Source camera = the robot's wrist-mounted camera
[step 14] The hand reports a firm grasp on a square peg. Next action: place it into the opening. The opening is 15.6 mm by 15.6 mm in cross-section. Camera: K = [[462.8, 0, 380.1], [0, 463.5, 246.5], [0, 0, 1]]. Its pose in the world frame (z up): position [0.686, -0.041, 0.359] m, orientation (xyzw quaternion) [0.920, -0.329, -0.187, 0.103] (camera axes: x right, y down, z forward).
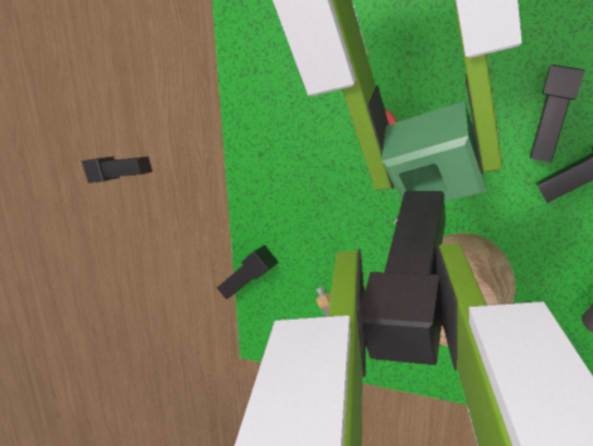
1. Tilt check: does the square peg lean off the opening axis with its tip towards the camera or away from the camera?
Away
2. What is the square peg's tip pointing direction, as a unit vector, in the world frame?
[0.26, 0.37, -0.89]
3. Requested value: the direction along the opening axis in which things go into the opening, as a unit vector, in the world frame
[0.21, 0.50, -0.84]
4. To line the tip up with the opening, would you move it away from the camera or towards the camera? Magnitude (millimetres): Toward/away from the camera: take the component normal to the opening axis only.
Towards, 1.9 mm
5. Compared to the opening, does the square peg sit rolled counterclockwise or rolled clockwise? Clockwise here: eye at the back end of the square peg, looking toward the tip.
Clockwise
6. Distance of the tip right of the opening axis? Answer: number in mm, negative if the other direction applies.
0.7
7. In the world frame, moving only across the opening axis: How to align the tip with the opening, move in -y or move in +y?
+y
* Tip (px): [425, 206]
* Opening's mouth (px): [423, 182]
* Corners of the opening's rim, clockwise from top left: [397, 173], [436, 162], [448, 191], [411, 201]
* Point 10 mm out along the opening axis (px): [423, 200]
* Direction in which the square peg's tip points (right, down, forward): [0.19, -0.71, 0.68]
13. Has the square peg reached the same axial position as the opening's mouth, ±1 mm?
No
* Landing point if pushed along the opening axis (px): [425, 186]
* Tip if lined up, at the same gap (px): [423, 202]
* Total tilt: 8.2°
